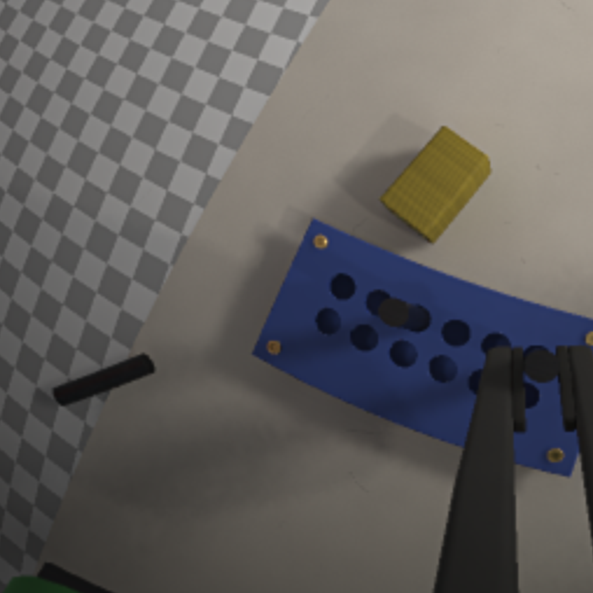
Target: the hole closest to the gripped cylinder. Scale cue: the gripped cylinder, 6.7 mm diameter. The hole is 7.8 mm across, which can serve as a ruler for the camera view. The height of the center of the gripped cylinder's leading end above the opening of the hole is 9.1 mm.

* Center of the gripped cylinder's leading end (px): (537, 360)
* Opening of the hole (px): (536, 358)
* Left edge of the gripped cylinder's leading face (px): (523, 360)
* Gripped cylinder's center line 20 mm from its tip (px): (539, 363)
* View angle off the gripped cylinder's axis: 2 degrees
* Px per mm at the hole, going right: 3.9
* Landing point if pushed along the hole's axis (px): (537, 359)
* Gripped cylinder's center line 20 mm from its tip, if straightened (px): (539, 363)
